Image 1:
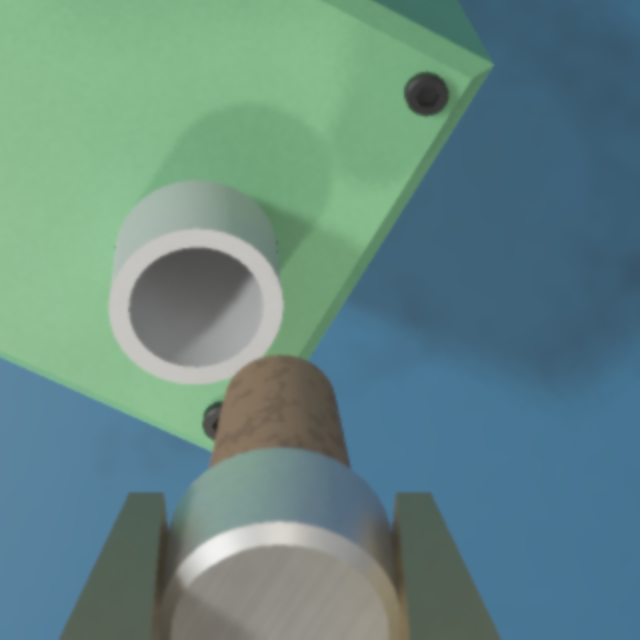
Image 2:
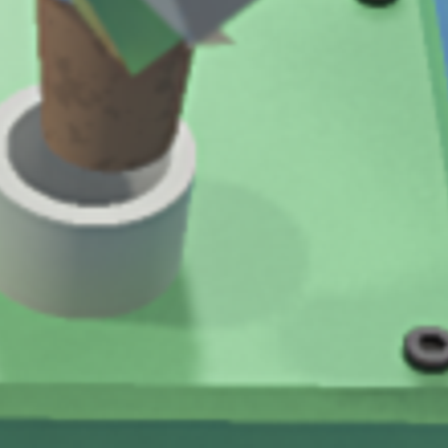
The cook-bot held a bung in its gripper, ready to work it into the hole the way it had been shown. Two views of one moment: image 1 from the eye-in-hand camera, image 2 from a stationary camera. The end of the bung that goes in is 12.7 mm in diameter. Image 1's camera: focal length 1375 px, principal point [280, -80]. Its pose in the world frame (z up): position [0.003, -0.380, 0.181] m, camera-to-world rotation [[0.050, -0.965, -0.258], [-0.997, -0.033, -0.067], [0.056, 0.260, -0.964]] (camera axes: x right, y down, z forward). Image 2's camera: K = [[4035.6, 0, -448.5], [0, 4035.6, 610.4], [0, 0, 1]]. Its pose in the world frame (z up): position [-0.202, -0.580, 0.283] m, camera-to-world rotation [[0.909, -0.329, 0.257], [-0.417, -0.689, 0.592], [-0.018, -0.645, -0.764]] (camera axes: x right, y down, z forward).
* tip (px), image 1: [280, 404]
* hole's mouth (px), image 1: [196, 308]
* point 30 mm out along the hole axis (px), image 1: [195, 515]
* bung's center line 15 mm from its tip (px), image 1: [280, 515]
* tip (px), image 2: [109, 128]
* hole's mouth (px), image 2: [88, 149]
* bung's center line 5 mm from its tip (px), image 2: [113, 77]
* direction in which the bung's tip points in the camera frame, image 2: [0.05, 0.68, 0.73]
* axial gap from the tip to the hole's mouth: 10.4 mm
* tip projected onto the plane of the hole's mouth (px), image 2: [98, 225]
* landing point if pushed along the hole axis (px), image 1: [274, 341]
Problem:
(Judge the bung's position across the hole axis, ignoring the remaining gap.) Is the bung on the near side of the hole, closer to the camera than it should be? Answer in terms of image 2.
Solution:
Yes
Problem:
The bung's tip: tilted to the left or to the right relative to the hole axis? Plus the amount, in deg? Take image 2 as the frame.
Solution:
2° right
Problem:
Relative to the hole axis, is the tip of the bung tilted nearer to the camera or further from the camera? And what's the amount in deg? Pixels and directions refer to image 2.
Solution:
2° nearer
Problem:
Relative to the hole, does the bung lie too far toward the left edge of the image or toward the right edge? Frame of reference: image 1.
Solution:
It lies too far toward the right edge.
